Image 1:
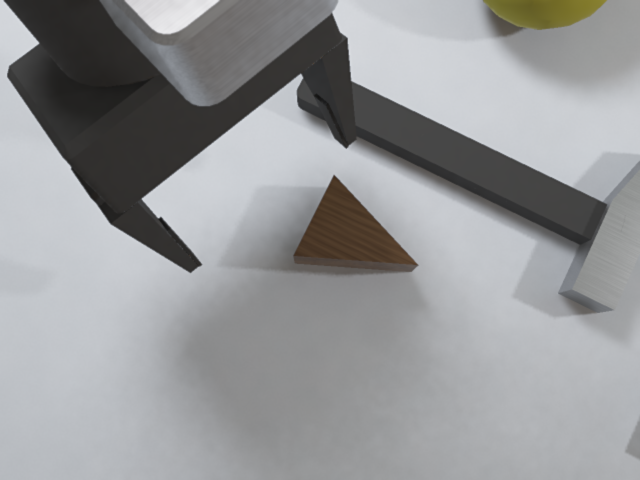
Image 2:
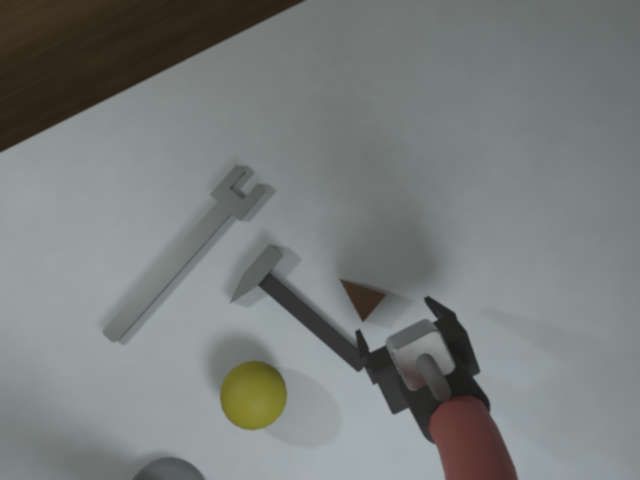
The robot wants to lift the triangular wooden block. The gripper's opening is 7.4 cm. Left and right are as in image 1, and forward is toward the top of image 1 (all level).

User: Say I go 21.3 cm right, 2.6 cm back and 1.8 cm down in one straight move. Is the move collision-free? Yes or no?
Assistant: Yes
